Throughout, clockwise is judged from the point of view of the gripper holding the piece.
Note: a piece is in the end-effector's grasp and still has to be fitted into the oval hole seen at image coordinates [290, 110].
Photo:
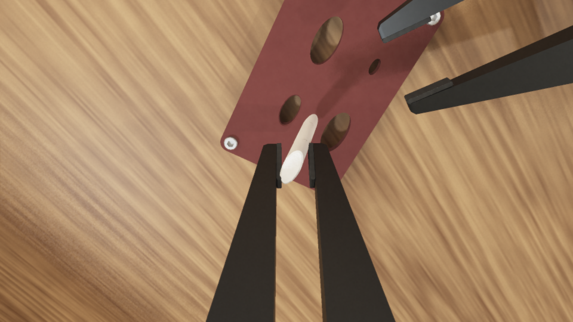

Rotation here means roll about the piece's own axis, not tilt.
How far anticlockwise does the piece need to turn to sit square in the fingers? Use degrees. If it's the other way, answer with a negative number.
26

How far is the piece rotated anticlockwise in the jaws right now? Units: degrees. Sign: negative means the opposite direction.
-26
